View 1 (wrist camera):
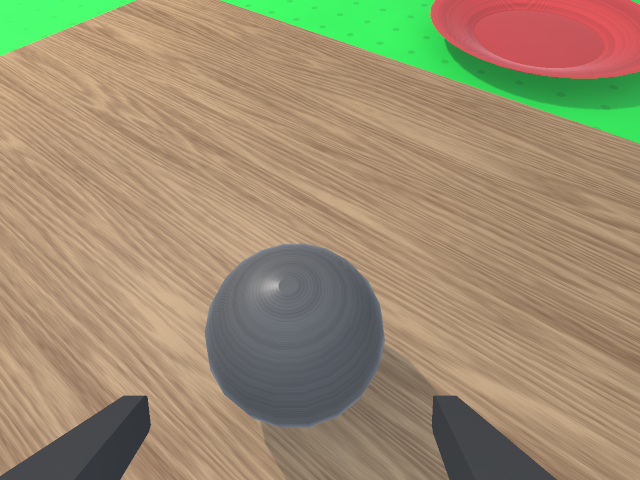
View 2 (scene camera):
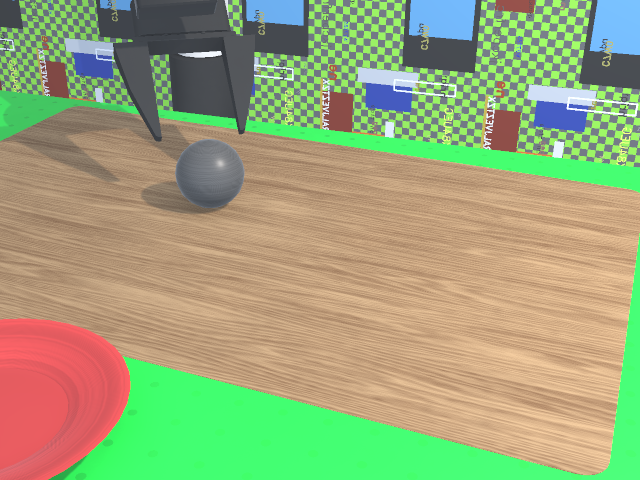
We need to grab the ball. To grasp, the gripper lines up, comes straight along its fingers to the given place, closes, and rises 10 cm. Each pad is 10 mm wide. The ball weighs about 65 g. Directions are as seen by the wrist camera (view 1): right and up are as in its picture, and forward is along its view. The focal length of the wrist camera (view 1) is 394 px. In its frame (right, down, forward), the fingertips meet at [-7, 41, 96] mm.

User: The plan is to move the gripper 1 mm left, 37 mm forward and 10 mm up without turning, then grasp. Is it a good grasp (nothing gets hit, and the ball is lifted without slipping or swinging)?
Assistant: Yes.

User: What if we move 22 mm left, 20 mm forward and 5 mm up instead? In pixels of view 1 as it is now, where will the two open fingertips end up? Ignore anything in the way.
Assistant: [105, 362] and [338, 362]

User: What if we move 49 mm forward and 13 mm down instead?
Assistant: [206, 389] and [394, 389]

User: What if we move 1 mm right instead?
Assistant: [152, 410] and [435, 410]

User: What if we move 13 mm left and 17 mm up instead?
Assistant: [96, 339] and [378, 338]

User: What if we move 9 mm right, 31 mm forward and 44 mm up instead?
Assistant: [219, 232] and [434, 230]

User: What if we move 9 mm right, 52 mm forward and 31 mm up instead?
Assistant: [233, 268] and [417, 267]

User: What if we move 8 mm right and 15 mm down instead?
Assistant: [182, 473] and [466, 475]
